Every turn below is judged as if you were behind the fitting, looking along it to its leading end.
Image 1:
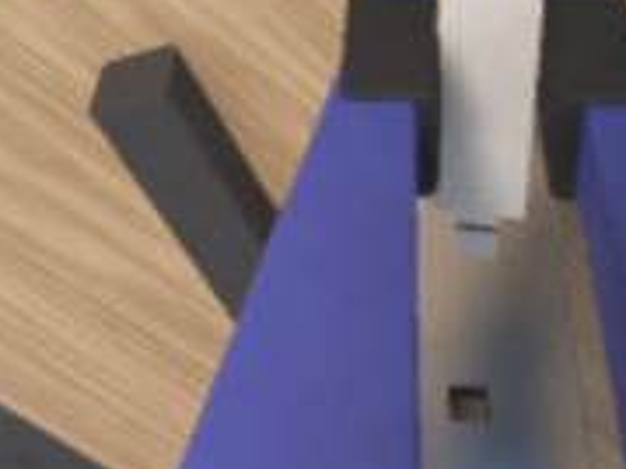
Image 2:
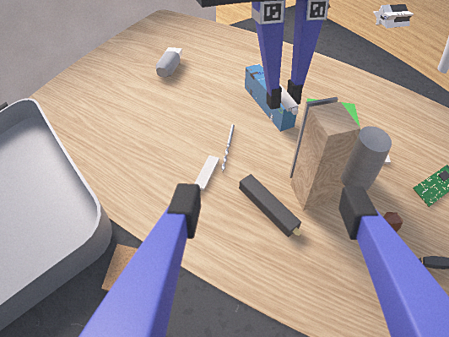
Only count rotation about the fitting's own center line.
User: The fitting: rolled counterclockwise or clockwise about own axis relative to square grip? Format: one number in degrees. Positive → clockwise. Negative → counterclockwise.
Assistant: 7.8
